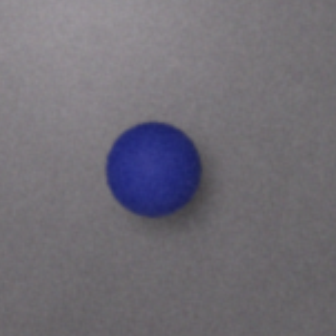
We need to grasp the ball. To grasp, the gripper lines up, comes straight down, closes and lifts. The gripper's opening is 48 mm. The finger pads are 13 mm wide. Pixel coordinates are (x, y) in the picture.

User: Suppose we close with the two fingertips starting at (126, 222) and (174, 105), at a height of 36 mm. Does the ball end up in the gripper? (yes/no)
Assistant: no
